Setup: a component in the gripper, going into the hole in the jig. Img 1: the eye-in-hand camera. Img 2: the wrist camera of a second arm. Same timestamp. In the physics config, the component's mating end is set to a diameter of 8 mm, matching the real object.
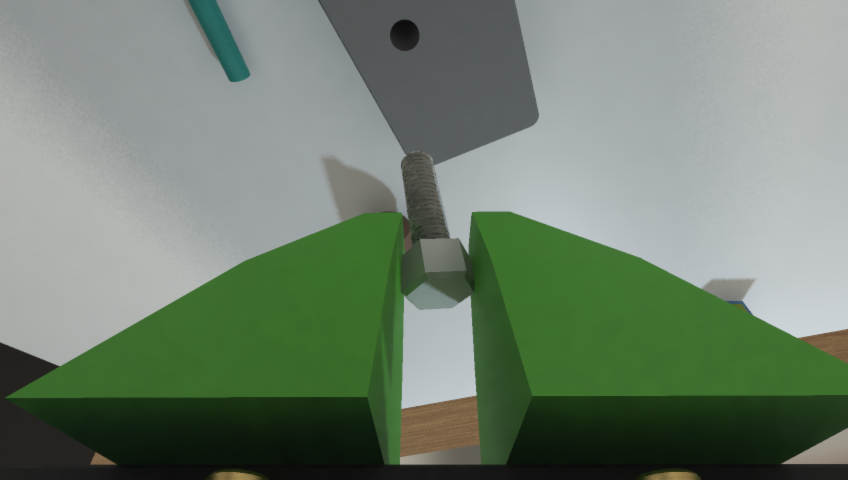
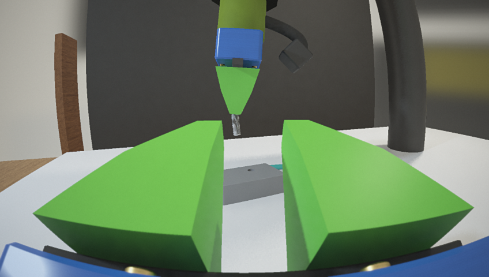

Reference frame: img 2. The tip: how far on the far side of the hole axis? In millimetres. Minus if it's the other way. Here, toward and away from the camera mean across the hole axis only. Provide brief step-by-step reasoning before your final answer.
Img 2: tip at (237, 134), hole at (251, 170)
Img 1: tip at (416, 163), hole at (404, 35)
Let g be the gap along the axis, d the offset away from img 2's camera, and s the offset to the right in img 2
s ≈ -14.0 mm
In img 2 it looks 38.5 mm out along the axis: 0.95 g + 0.31 d + 0.01 s = 38.5
In img 1 it looks -1.4 mm across the axis (right is positive): -0.99 d + 0.1 s = -1.4
Solving: g = 40.7 mm, d = 0.0 mm
So: 0.0

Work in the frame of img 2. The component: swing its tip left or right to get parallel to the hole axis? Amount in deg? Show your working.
Tip at (237, 134)
20 mm back along its center line: (235, 116)
If it were straight, that would be at (236, 116)
The difference has a component of 1.2 px left
At about 0.94 px/mm, that's 1.2 / 0.94 = 1.3 mm
Its tail end leans asin(1.3 / 20) = 4° that way, so its tip points right
So: 4° left

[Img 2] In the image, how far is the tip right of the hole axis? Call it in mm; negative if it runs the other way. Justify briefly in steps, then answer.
Tip at (237, 134), hole at (251, 170)
Gap along the axis ≈ 40.6 mm
Pushed straight in, it lands at (238, 170)
Its miss has a component of 12.6 px left
Scale that way ≈ 0.9 px/mm
Offset = 12.6 / 0.9 = 14.0 mm
So: -14.0

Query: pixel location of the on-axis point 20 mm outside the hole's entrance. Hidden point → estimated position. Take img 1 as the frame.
(409, 66)

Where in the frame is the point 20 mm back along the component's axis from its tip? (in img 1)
(428, 226)

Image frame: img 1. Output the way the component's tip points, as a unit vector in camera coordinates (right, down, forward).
[-0.13, -0.78, 0.61]

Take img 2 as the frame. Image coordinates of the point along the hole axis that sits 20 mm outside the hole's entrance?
(250, 152)

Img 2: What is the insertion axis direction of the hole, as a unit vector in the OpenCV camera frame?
[0.03, 0.98, 0.18]

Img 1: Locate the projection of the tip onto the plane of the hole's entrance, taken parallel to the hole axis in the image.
(406, 83)
